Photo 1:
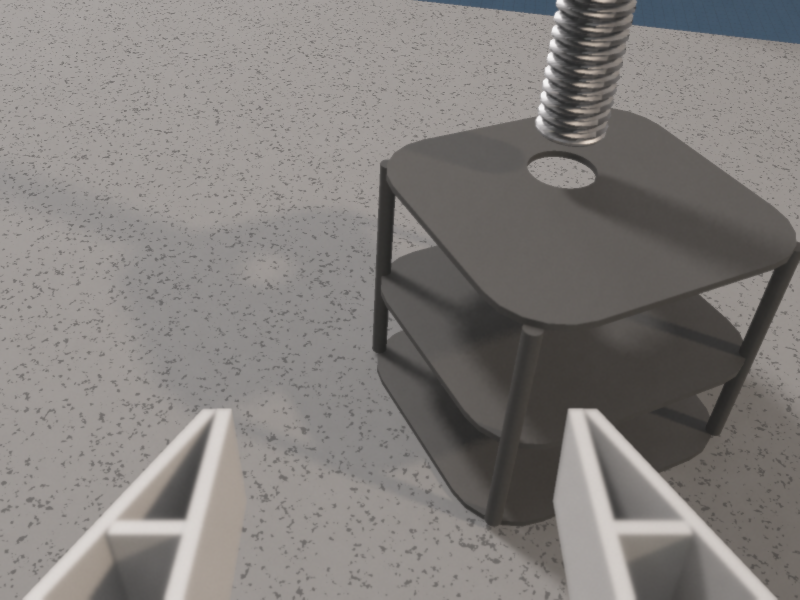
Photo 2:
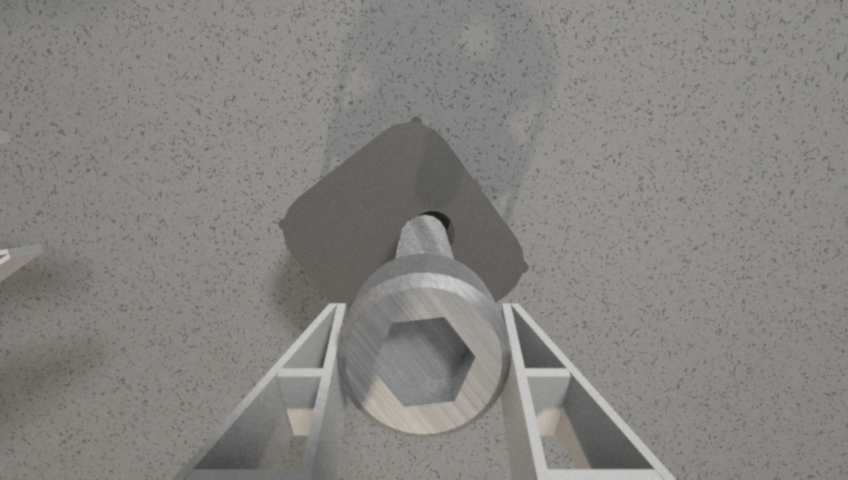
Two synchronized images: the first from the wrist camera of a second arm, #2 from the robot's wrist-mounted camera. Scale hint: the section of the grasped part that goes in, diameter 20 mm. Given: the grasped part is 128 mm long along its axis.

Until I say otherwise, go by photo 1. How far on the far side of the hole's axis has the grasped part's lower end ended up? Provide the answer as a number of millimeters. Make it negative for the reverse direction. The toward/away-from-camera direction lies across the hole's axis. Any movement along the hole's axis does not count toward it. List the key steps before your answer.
Tip at (569, 130), hole at (562, 168)
Gap along the axis ≈ 14.7 mm
Pushed straight in, it lands at (560, 175)
Its miss has a component of 7.1 px closer to the camera
Scale that way ≈ 1.79 px/mm
Offset = 7.1 / 1.79 = 4.0 mm
Final answer: -4.0
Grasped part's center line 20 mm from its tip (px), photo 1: (584, 61)
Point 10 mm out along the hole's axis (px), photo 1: (568, 138)
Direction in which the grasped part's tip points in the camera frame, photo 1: [-0.05, 0.76, 0.65]
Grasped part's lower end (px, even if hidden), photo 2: (423, 237)
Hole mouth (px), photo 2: (432, 233)
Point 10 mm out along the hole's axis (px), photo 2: (432, 236)
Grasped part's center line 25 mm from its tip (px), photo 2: (423, 248)
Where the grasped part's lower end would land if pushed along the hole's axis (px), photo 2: (423, 232)
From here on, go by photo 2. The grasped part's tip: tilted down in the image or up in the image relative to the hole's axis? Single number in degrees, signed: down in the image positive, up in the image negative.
0
